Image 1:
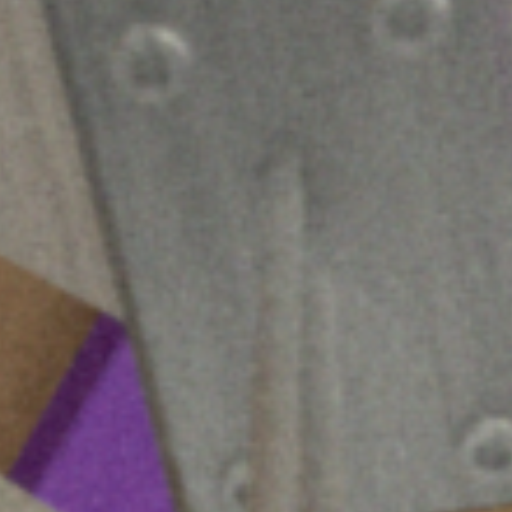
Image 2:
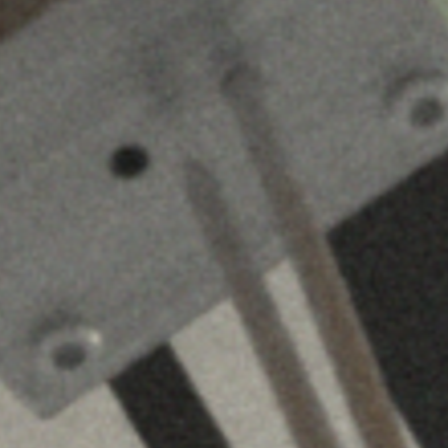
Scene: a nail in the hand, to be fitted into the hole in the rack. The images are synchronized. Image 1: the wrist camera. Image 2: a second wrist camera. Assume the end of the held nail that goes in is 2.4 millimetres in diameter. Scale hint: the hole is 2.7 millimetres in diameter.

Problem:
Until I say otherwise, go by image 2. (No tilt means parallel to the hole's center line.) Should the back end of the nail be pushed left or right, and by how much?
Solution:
Left, 3°

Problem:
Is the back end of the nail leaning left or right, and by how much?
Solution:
Right, 3°

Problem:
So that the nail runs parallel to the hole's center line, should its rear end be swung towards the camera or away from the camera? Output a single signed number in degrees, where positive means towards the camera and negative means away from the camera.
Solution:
1

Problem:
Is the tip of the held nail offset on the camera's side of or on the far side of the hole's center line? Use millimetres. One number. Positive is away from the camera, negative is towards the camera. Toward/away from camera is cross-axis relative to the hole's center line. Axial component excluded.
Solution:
0
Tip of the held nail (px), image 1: x=311, y=260
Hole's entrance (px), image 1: x=312, y=302
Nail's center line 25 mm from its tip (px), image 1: x=320, y=472
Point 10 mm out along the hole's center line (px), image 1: x=310, y=388
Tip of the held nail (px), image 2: x=187, y=152
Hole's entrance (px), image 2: x=128, y=162
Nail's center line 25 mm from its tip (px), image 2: x=301, y=408
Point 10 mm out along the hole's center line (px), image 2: x=161, y=258
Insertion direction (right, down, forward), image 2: [-0.26, -0.71, 0.66]
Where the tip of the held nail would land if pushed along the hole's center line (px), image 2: x=181, y=136
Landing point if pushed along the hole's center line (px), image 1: x=311, y=246

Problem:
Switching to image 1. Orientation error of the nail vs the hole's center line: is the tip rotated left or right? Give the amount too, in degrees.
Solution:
Left, 1°

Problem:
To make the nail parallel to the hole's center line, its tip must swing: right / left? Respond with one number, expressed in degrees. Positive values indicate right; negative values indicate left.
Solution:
1
